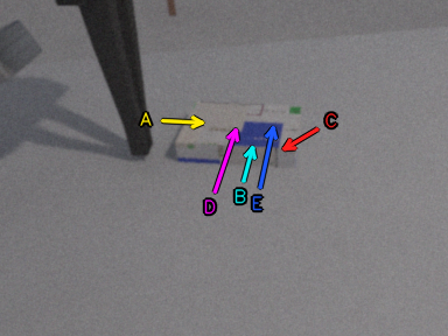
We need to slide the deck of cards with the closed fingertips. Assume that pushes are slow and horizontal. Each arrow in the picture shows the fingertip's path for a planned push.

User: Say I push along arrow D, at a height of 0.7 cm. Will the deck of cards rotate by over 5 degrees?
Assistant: Yes.
